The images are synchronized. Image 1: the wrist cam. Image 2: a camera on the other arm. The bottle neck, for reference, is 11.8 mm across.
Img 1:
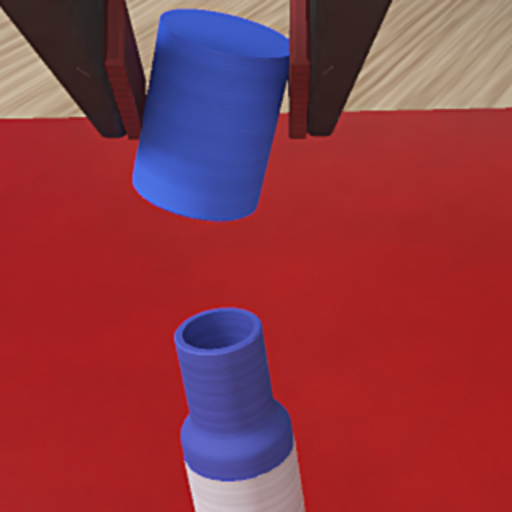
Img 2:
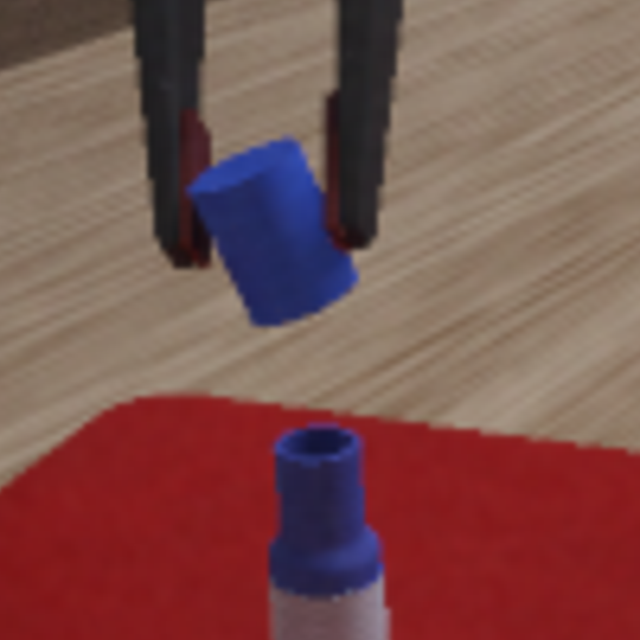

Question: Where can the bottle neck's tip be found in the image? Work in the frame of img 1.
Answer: (217, 329)
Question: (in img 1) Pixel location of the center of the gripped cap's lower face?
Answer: (195, 193)
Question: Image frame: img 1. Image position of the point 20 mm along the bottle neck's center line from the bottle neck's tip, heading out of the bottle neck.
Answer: (192, 191)
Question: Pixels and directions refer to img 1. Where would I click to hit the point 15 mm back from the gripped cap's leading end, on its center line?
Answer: (219, 74)
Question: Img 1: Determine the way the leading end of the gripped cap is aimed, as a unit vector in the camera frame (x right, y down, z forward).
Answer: [-0.23, 0.82, 0.53]
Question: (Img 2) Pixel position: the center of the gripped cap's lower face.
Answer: (305, 300)
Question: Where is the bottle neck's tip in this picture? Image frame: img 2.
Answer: (316, 442)
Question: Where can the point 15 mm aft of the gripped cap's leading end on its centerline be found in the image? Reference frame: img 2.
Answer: (258, 199)
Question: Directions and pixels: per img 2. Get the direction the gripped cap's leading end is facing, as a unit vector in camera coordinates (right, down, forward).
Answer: [0.37, 0.85, 0.37]
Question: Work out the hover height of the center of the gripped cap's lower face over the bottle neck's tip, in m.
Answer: 0.0202 m
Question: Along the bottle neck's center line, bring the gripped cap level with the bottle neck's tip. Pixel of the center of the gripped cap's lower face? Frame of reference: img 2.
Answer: (315, 439)
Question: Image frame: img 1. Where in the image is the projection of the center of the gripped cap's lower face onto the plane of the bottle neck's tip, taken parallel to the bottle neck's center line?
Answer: (220, 333)
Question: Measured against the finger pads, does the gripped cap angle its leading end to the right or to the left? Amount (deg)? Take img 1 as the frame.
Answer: left, 13 degrees
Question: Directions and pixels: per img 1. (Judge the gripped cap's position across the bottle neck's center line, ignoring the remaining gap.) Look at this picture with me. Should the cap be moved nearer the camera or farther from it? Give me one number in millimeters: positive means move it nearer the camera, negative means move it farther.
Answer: -1.2 mm
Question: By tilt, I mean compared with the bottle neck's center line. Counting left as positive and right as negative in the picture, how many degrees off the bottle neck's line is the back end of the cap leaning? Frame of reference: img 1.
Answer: -20°
